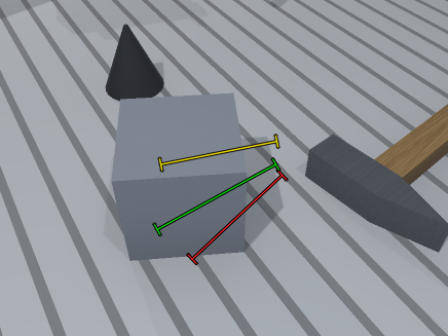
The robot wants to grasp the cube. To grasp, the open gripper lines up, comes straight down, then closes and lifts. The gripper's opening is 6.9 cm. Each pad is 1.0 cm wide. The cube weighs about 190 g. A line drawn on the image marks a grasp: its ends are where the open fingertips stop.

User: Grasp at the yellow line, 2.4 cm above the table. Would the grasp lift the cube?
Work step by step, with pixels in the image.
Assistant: Open fingertips: (160, 164) and (276, 141)
Way in: a finger hits the cube at (143, 112).
Answer: No
